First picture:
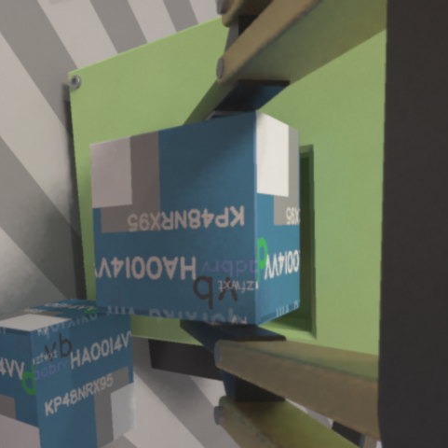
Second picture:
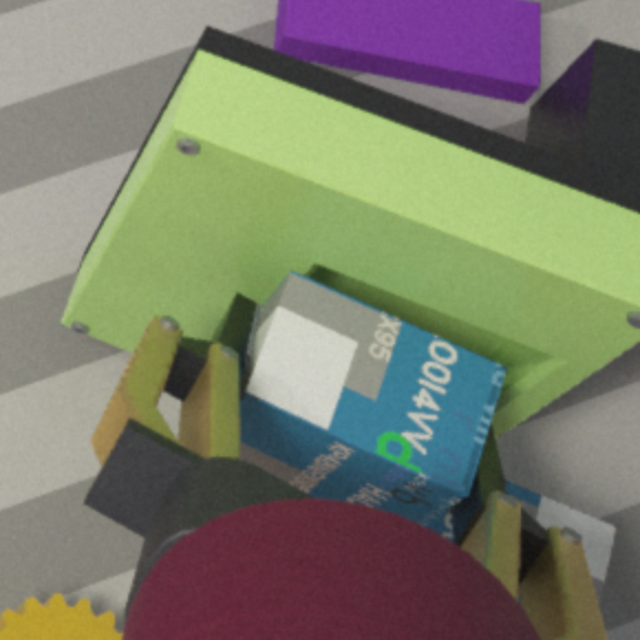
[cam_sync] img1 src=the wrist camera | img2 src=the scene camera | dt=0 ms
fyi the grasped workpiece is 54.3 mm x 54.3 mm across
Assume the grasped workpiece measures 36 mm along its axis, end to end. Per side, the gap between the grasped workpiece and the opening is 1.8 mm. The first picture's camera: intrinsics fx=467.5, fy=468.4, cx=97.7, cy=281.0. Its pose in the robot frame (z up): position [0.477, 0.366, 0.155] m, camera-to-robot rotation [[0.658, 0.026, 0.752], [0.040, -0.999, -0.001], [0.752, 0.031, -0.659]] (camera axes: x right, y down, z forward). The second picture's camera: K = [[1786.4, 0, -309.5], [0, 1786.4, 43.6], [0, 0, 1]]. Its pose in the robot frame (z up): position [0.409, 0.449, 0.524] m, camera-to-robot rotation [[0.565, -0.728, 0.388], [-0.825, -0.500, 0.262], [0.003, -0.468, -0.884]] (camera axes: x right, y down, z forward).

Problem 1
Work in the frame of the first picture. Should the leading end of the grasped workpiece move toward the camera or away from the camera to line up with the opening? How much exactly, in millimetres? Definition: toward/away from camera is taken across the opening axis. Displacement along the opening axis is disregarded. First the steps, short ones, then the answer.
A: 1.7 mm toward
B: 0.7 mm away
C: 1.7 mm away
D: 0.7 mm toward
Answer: The first picture: leading end at (218, 224), opening at (224, 246)
The second picture: leading end at (360, 355), opening at (394, 351)
Let g be the gap along the axis, d the offset away from the first picture's camera, and s the offset downward in the first picture
s ≈ -7.9 mm
In the first picture it looks 0.3 mm out along the axis: 0.45 g + 0.89 d + 0.05 s = 0.3
In the second picture it looks 3.4 mm out along the axis: 0.91 g + 0.41 d + 0.04 s = 3.4
Solving: g = 4.8 mm, d = -1.7 mm
Answer: C
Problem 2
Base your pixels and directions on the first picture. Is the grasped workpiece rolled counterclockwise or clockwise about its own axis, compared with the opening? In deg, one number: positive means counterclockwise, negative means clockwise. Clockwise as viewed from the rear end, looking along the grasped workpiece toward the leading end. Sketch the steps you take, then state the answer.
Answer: Across its leading end, its midline runs from (216, 145) to (219, 302)
Matched to the opening, that would run from (216, 145) to (219, 302)
So it's rolled about 0°
Answer: 0
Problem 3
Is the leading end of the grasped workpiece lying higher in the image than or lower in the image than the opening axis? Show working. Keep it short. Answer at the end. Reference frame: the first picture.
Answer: Leading end at (218, 224), opening at (224, 246)
Gap along the axis ≈ 4.8 mm
Pushed straight in, it lands at (224, 224)
Its miss has a component of 22.2 px up in the image
Scale that way ≈ 2.8 px/mm
Offset = 22.2 / 2.8 = 7.9 mm
Answer: higher
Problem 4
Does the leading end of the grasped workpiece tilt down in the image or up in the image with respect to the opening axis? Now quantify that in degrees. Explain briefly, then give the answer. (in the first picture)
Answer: Leading end at (218, 224)
30 mm back along its center line: (174, 225)
If it were straight, that would be at (172, 231)
The difference has a component of 5.5 px up in the image
At about 3.34 px/mm, that's 5.5 / 3.34 = 1.6 mm
Its rear end leans asin(1.6 / 30) = 3° that way, so its leading end points down in the image
Answer: 3° down
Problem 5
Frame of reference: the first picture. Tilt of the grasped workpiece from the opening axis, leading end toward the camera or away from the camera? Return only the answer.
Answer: away
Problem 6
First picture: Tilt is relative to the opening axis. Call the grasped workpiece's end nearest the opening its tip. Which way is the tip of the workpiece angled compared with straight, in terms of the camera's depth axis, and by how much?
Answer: Away from the camera, 2°
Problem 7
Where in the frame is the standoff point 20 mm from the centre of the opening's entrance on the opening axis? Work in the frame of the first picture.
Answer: (196, 252)
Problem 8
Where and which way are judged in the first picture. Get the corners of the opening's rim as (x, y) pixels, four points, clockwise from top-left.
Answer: (152, 174), (306, 151), (310, 333), (161, 318)
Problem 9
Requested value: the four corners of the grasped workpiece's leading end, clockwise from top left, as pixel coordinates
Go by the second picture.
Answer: (291, 269), (507, 366), (423, 434), (230, 345)
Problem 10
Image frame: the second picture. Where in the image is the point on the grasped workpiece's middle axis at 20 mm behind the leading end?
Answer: (337, 421)
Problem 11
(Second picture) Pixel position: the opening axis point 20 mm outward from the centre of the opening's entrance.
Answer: (376, 420)
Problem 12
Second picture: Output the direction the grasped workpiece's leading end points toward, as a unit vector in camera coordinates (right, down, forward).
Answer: [0.46, -0.77, 0.45]
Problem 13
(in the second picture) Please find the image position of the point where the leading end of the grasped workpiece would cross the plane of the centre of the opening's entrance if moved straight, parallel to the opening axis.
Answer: (364, 338)
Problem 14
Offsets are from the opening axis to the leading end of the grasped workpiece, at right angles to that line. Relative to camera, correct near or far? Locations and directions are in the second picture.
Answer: Far
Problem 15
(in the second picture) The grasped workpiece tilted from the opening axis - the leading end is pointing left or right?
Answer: right
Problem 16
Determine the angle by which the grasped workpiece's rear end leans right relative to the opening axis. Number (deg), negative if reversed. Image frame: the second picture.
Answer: -3
